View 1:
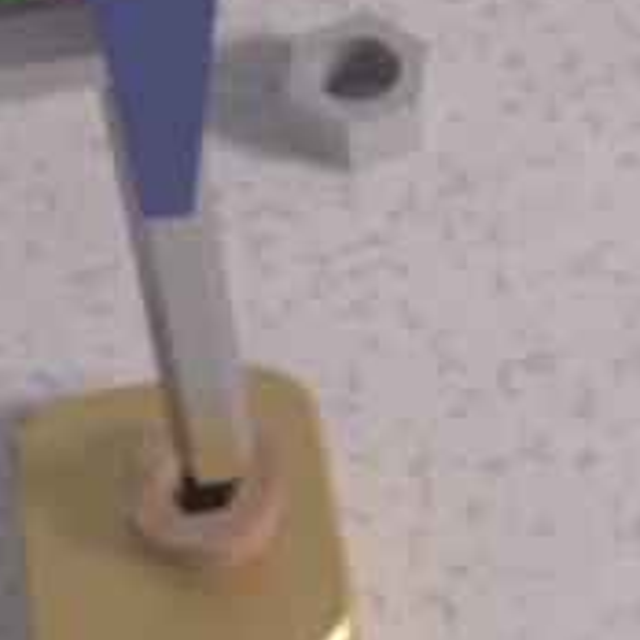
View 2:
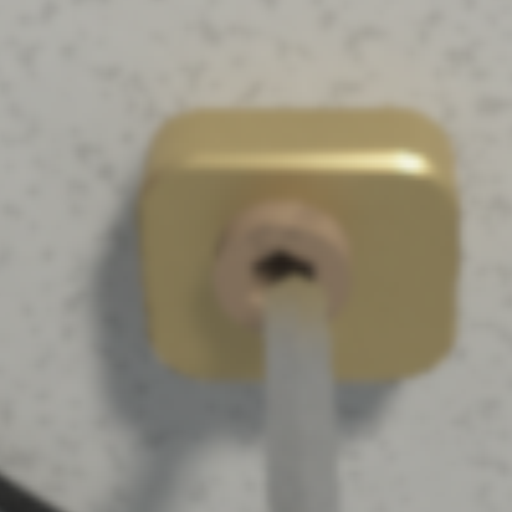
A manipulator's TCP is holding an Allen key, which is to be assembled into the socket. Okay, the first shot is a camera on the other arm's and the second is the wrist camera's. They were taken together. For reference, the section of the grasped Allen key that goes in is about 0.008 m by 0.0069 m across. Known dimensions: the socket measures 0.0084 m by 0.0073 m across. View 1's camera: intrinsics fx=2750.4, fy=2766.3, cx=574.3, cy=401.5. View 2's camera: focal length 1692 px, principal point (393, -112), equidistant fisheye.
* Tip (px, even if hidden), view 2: (295, 301)
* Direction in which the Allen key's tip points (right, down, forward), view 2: [-0.07, -0.37, 0.93]
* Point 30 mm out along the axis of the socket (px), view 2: (272, 446)
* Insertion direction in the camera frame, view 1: [0.00, 0.56, 0.83]
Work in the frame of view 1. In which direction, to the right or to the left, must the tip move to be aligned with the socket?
Left
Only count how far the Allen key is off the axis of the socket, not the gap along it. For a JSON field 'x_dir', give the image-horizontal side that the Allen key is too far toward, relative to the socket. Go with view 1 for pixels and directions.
right
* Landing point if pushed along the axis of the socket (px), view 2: (297, 266)
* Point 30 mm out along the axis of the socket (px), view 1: (165, 308)
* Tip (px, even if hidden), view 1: (215, 454)
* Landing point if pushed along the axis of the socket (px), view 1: (222, 491)
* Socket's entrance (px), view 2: (282, 281)
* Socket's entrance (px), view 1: (200, 480)
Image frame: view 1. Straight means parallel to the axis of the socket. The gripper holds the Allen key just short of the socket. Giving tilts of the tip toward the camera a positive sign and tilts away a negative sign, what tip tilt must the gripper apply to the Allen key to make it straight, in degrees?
+2.9°
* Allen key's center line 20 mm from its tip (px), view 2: (300, 411)
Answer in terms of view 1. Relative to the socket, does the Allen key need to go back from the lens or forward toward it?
Back from the lens, 1.9 mm.
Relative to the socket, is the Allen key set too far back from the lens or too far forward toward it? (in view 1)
Too far forward toward the lens, 1.9 mm.
